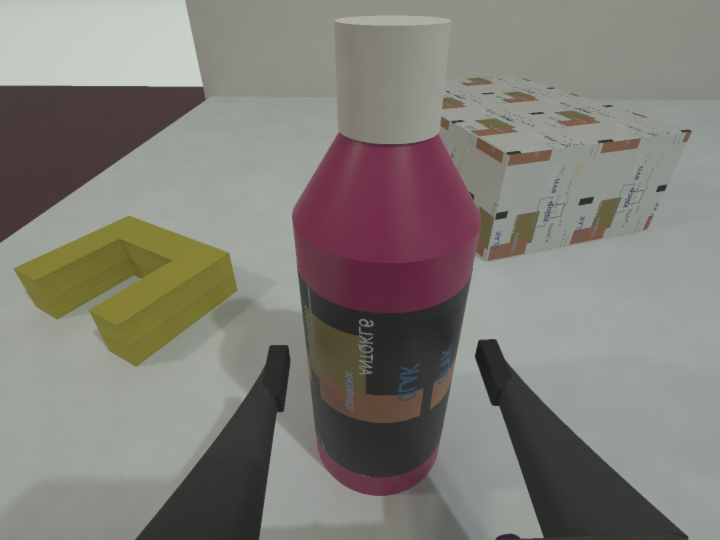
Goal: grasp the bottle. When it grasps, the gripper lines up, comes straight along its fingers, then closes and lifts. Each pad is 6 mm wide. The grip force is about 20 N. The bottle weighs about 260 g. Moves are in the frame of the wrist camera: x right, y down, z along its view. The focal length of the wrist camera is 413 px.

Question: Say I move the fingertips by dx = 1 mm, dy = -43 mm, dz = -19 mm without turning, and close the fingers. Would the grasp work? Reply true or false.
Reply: true

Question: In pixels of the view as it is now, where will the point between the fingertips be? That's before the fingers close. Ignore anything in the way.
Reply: [389, 223]

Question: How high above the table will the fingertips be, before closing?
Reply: 117 mm
